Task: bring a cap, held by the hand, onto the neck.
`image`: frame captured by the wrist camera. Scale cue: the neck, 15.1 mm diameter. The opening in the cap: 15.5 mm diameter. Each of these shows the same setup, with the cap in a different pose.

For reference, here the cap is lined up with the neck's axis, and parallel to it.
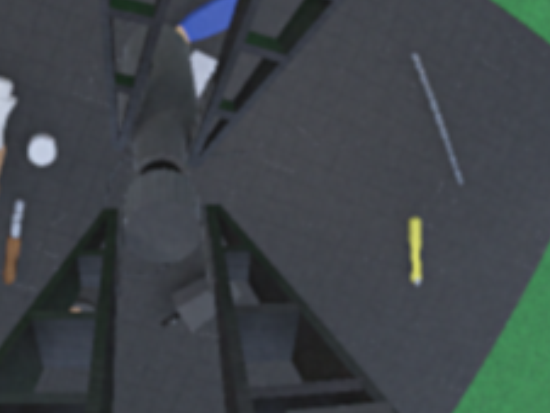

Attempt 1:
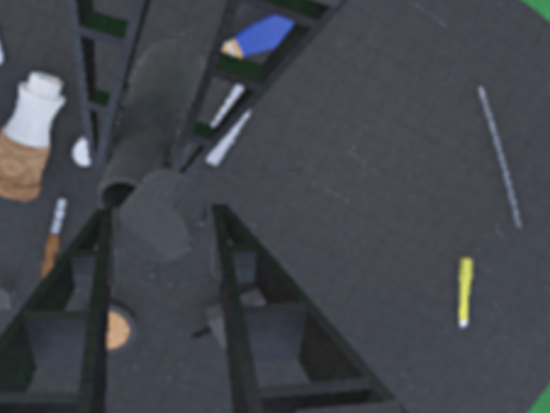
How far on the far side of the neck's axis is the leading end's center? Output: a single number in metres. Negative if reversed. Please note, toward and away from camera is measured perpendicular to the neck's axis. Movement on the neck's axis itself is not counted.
-0.008

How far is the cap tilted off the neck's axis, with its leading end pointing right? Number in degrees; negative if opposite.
12.9
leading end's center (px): (173, 201)

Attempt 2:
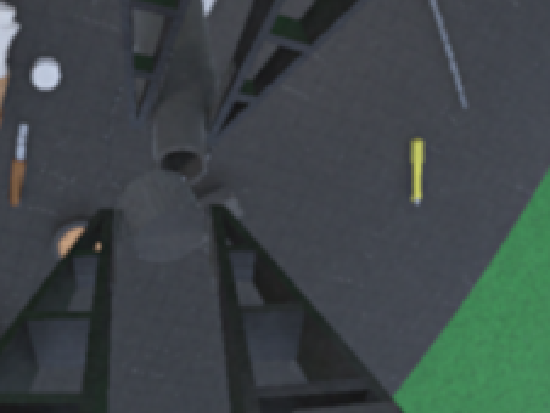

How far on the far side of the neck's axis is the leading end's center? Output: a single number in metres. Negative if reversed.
-0.001

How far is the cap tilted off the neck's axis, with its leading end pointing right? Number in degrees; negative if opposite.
-18.6

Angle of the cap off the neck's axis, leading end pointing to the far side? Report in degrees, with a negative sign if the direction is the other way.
0.0
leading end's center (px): (153, 198)

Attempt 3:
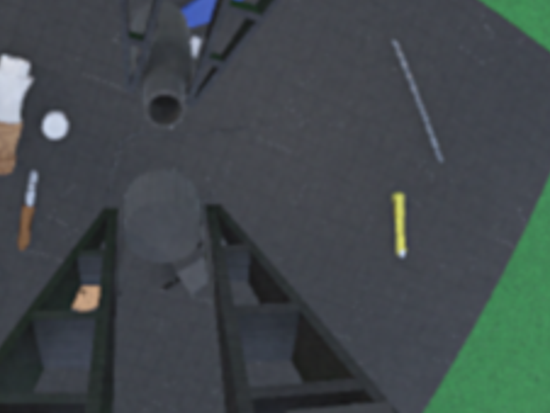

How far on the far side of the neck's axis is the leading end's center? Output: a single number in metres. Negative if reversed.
-0.004

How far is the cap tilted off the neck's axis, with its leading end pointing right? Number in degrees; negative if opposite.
0.0

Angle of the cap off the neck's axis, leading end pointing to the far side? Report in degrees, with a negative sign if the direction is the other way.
-0.5
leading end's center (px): (161, 200)

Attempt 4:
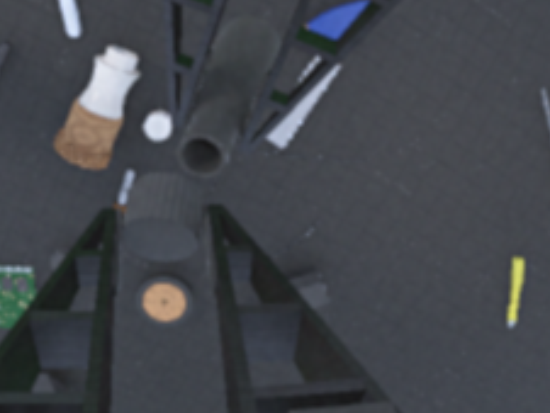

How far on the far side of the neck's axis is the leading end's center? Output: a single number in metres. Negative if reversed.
-0.001

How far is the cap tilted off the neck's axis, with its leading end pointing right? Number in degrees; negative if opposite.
-11.3

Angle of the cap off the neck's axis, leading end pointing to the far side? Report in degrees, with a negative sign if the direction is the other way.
-13.1
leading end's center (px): (167, 196)

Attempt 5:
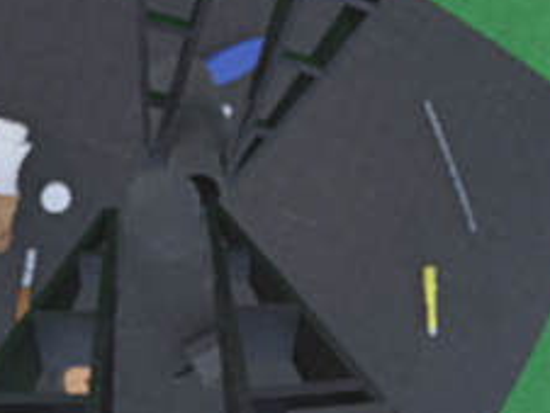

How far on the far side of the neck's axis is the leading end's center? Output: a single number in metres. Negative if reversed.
-0.001

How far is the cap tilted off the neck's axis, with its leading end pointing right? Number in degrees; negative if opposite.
0.9

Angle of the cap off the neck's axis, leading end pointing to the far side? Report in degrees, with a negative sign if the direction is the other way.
-5.2
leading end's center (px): (162, 200)

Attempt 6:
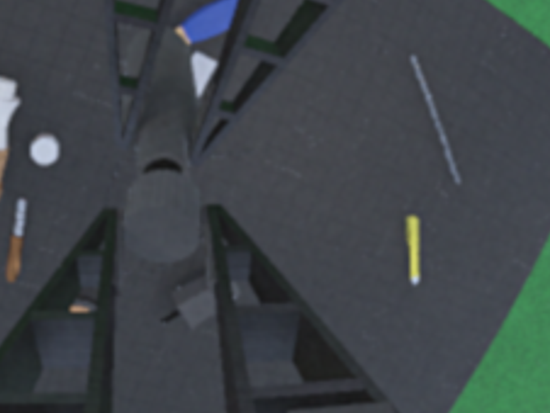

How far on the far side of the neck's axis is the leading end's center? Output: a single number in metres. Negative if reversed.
-0.004

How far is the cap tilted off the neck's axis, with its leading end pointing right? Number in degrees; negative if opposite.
4.9

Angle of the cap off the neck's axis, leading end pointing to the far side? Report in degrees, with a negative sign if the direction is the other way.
-6.0
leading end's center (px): (164, 199)
